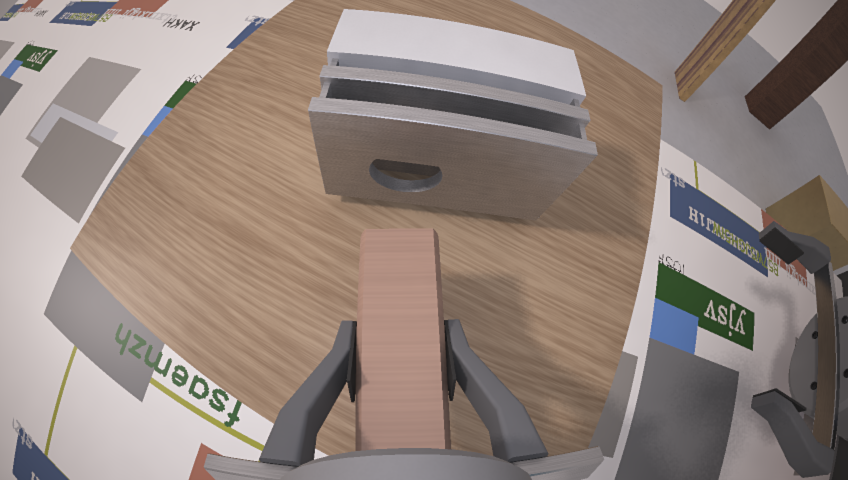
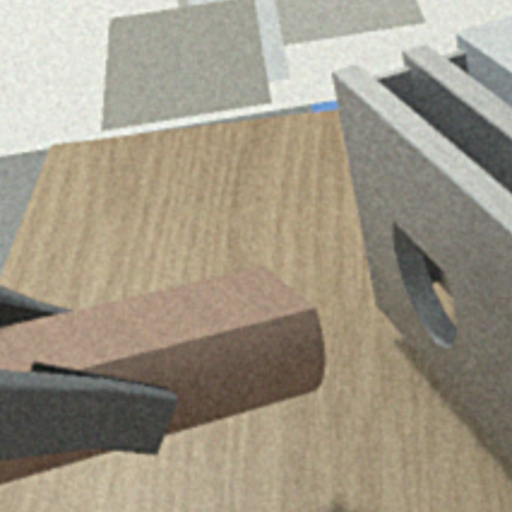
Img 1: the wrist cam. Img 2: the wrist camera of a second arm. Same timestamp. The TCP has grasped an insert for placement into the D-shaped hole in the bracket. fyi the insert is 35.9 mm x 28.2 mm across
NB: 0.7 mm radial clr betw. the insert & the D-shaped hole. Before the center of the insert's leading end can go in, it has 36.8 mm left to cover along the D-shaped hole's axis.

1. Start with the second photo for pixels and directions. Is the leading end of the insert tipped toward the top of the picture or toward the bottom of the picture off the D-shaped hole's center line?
Down
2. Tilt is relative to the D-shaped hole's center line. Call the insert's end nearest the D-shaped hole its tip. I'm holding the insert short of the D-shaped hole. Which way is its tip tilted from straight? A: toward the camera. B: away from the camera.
B
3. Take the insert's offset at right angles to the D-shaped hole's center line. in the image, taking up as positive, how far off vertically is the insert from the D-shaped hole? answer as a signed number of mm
+1 mm
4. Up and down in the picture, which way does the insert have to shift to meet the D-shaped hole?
Down
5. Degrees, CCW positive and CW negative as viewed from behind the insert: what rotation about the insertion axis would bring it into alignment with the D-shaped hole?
-5°
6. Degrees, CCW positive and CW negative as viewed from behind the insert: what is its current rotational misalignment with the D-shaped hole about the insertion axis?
5°
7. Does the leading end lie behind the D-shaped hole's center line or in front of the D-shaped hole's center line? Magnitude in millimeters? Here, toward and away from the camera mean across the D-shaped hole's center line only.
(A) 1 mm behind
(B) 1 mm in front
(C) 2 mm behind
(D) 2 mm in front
D
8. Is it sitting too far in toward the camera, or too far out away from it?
Too far in toward the camera
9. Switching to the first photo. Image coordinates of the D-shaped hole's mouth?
[405, 174]
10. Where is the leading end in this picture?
[399, 240]
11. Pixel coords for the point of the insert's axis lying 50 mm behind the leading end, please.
[400, 347]
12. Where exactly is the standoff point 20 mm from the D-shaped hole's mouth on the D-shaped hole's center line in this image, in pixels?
[401, 209]
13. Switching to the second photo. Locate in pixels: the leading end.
[292, 323]
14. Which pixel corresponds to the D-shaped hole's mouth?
[424, 281]
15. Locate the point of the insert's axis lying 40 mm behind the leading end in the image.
[136, 364]
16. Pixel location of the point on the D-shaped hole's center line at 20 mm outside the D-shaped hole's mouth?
[354, 306]
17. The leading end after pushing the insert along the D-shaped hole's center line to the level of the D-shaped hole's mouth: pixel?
[424, 275]
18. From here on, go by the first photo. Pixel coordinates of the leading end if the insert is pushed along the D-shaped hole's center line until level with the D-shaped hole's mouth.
[407, 172]
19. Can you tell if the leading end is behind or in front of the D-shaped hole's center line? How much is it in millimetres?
In front, 2 mm
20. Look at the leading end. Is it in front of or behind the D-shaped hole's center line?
In front
